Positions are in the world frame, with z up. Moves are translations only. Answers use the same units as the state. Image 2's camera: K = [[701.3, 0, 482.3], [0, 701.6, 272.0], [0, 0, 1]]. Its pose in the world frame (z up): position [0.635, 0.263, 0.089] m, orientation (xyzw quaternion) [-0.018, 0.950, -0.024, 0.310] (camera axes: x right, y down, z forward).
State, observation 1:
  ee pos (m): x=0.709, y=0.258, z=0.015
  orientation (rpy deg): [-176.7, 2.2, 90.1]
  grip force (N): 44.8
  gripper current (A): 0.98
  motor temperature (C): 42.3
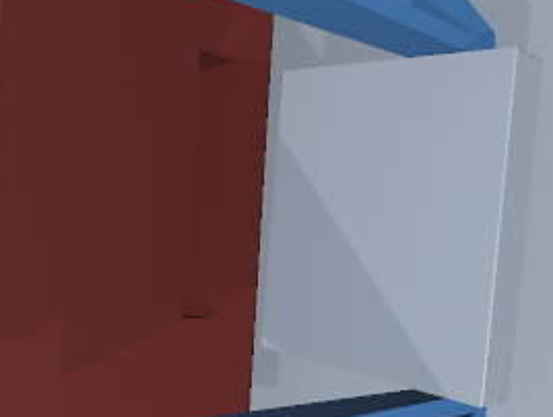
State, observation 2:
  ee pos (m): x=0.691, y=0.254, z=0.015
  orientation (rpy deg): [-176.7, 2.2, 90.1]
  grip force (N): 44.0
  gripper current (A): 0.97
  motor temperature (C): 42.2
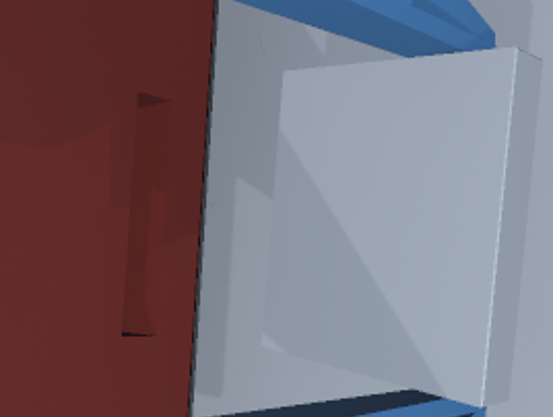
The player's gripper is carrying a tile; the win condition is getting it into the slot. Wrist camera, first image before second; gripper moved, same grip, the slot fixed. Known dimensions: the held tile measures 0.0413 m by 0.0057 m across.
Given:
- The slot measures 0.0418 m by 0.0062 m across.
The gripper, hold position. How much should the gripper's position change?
x=0.000, y=0.000, z=0.000
